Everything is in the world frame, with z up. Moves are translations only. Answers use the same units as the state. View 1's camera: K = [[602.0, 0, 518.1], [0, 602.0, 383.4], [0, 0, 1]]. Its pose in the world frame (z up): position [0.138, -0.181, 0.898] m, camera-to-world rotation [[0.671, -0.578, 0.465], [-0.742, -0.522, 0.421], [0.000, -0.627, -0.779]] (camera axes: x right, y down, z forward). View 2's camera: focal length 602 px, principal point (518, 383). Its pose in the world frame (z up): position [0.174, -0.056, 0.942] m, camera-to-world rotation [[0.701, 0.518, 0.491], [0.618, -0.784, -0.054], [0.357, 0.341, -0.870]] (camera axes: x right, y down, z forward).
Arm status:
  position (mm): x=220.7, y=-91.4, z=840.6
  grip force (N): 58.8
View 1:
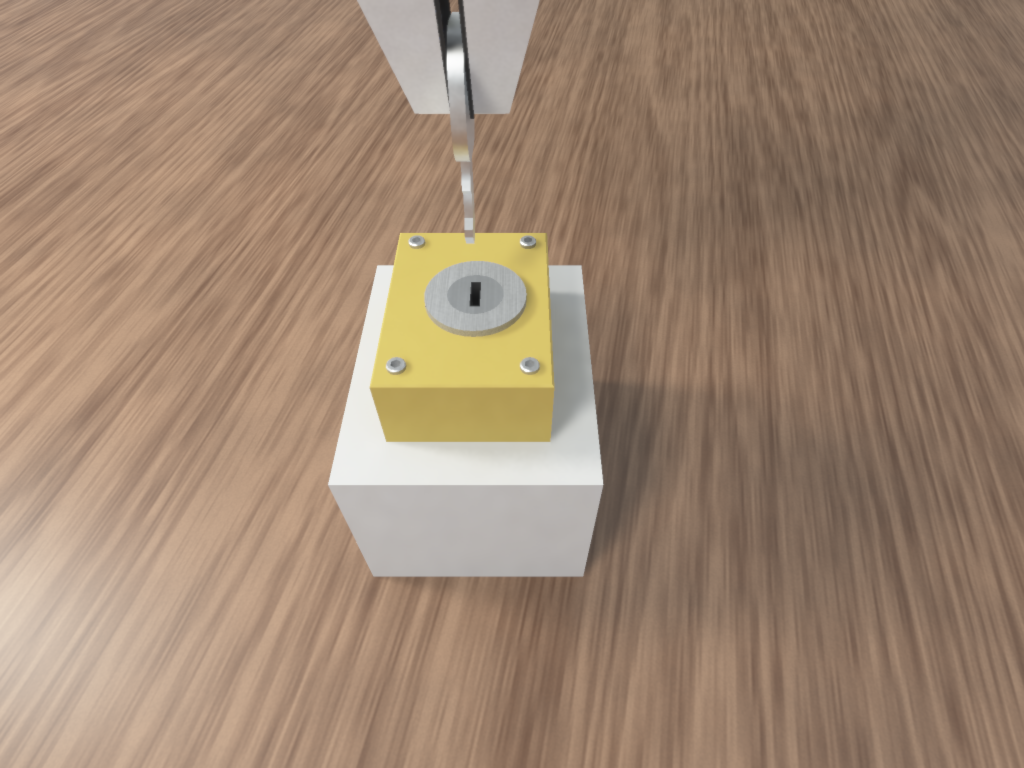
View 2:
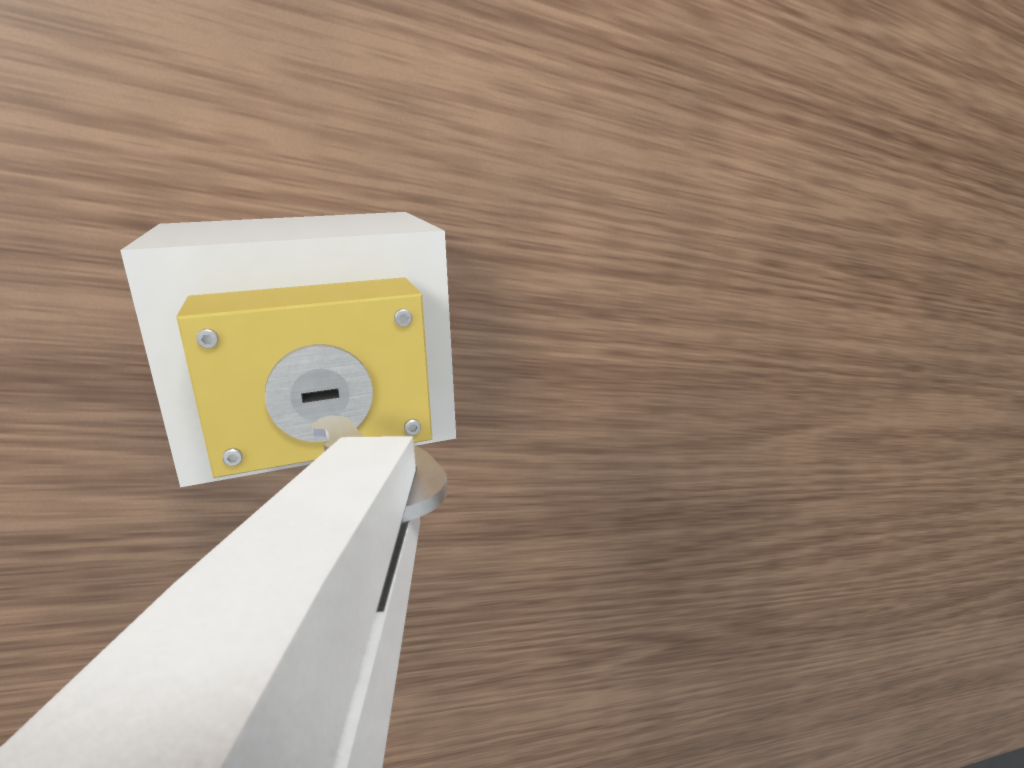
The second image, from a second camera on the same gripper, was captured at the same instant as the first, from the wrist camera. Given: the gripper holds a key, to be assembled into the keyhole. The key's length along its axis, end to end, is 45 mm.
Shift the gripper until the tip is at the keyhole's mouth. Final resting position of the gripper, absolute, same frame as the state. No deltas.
x=220.7, y=-91.7, z=824.4
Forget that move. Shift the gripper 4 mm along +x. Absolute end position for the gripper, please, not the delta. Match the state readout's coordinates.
x=224.7, y=-91.4, z=840.6
